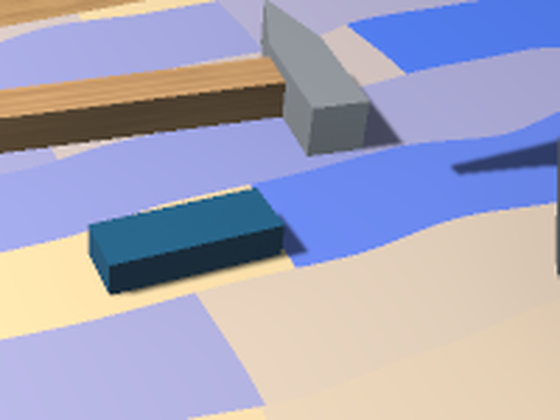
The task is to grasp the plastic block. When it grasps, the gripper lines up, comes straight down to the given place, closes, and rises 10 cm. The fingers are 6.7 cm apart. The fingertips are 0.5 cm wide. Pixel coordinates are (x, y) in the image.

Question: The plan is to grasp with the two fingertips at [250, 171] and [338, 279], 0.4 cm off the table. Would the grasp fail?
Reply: Yes.
